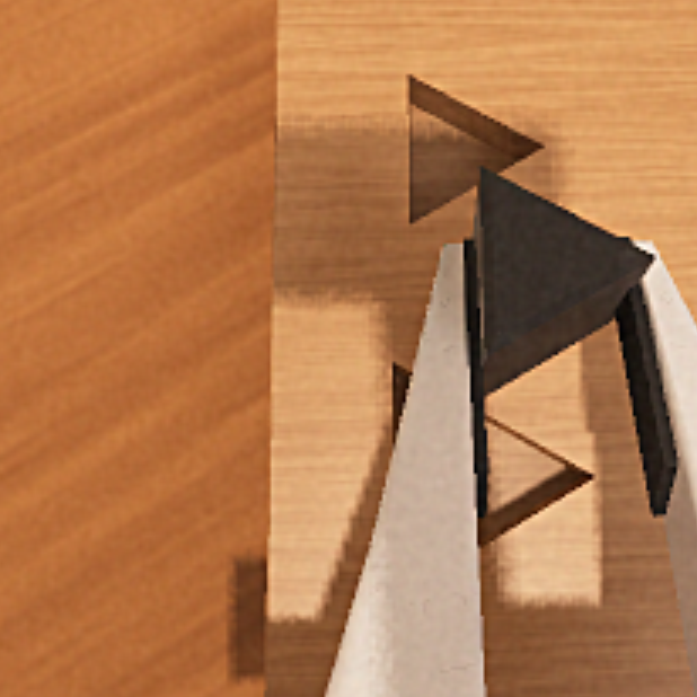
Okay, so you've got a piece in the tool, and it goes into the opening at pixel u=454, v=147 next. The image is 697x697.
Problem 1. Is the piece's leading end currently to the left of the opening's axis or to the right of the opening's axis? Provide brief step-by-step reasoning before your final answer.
Leading end at x=519, y=324, opening at x=454, y=147
Gap along the axis ≈ 20.5 mm
Pushed straight in, it lands at x=509, y=341
Its miss has a component of 52.4 px to the right
Scale that way ≈ 6.17 px/mm
Offset = 52.4 / 6.17 = 8.5 mm
So: Right
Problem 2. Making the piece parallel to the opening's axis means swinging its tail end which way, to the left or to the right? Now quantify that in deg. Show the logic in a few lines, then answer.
Leading end at x=519, y=324
30 mm back along its center line: x=538, y=263
If it were straight, that would be at x=539, y=288
The difference has a component of 0.0 px to the left
At about 8.91 px/mm, that's 0.0 / 8.91 = 0.0 mm
Its tail end leans asin(0.0 / 30) = 0° that way
So: 0°
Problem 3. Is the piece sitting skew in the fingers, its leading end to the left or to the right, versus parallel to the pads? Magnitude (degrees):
0°
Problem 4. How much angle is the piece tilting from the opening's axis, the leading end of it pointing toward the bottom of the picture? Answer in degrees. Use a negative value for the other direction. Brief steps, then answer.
Leading end at x=519, y=324
30 mm back along its center line: x=538, y=263
If it were straight, that would be at x=539, y=288
The difference has a component of 25.1 px toward the top of the picture
At about 8.75 px/mm, that's 25.1 / 8.75 = 2.9 mm
Its tail end leans asin(2.9 / 30) = 6° that way, so its leading end points toward the bottom of the picture
So: 6
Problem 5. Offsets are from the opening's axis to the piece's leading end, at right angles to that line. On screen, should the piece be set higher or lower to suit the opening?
higher
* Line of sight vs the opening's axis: 17°
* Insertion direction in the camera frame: [0.02, 0.20, 0.98]
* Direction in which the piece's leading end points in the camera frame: [0.02, 0.29, 0.96]
